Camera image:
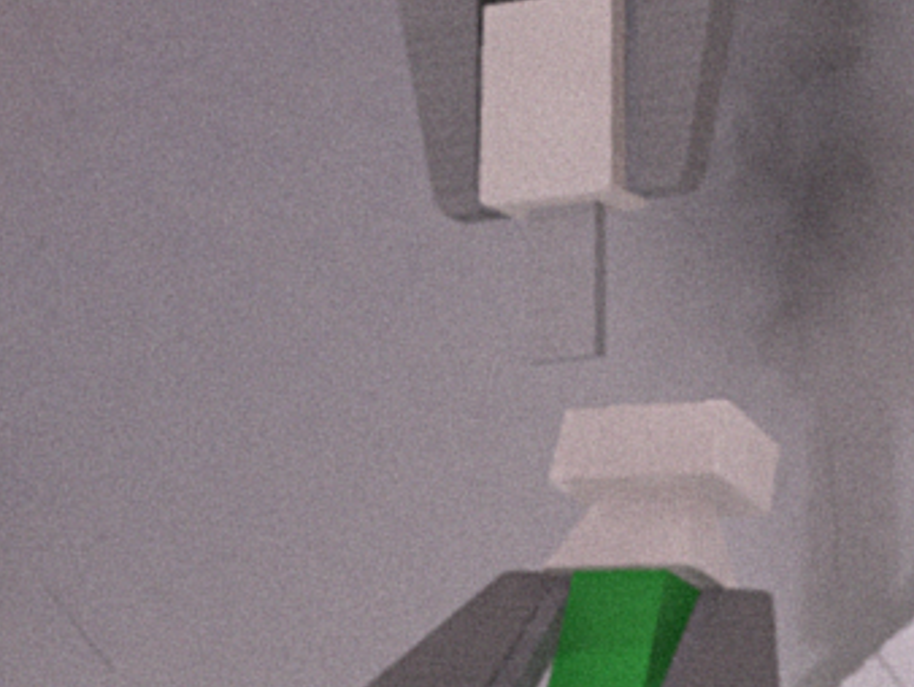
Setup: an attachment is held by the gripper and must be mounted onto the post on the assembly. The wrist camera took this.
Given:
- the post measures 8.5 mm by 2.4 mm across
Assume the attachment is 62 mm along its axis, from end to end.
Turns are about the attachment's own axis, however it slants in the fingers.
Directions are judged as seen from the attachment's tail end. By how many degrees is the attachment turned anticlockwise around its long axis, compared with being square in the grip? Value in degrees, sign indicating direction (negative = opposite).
21
